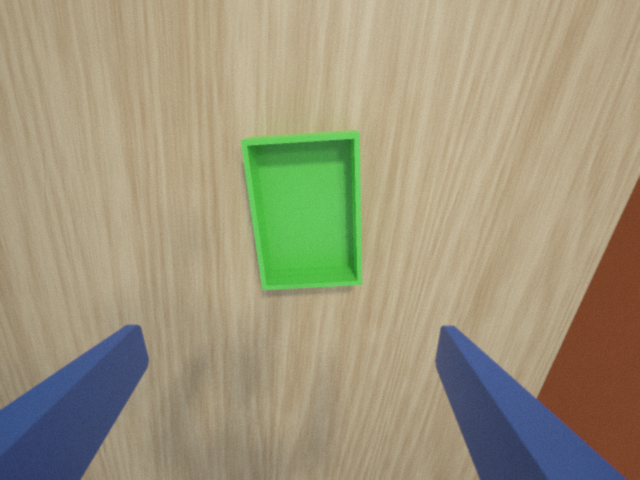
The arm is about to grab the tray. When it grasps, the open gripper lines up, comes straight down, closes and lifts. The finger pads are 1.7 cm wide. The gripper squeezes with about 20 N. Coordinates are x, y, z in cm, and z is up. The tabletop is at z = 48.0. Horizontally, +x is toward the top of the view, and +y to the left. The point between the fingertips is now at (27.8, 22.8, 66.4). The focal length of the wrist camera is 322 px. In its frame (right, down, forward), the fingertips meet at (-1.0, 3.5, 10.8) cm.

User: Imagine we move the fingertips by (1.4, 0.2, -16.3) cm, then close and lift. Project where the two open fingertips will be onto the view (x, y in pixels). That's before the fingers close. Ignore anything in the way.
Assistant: (244, 191) and (368, 191)

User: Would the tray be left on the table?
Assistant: No.
